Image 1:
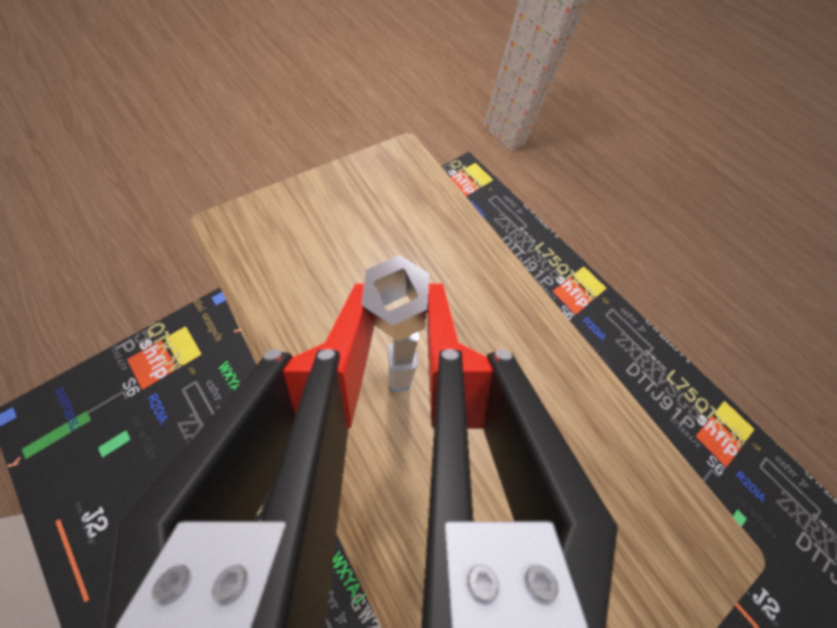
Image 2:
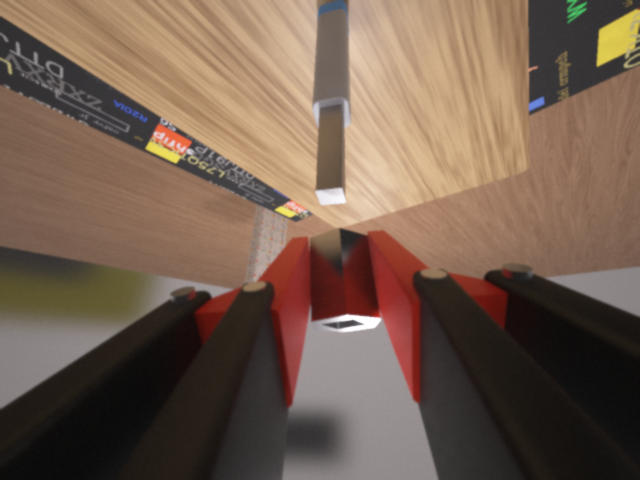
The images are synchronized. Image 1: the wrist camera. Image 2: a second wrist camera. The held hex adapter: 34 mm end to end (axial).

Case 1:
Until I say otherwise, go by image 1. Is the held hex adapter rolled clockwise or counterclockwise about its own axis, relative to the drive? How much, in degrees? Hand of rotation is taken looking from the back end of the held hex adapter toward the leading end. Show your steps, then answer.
Across its leading end, its midline runs from (375, 324) to (425, 301)
Matched to the drive, that would run from (373, 316) to (427, 309)
So it's rolled about 19° counterclockwise
So: 19 degrees counterclockwise
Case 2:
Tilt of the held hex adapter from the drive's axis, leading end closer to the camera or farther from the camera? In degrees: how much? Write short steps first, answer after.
Leading end at (400, 313)
30 mm back along its center line: (396, 292)
If it were straight, that would be at (402, 284)
The difference has a component of 8.8 px closer to the camera
At about 2.32 px/mm, that's 8.8 / 2.32 = 3.8 mm
Its back end leans asin(3.8 / 30) = 7° that way, so its leading end points farther from the camera
So: 7 degrees farther
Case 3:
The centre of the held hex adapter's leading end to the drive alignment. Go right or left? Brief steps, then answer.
Leading end at (400, 313), drive at (405, 330)
Gap along the axis ≈ 24.6 mm
Pushed straight on, it lands at (399, 329)
Its miss has a component of 6.3 px left
Scale that way ≈ 1.83 px/mm
Offset = 6.3 / 1.83 = 3.4 mm
So: right
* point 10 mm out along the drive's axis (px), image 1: (406, 324)
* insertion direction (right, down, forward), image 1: [-0.08, 0.37, 0.92]
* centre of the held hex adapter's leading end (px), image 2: (338, 244)
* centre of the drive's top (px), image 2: (331, 196)
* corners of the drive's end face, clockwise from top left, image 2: (315, 190), (342, 187), (345, 202), (321, 205)
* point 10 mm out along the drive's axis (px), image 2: (330, 215)
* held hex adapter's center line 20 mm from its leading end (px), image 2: (341, 287)
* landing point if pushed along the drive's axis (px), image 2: (338, 196)
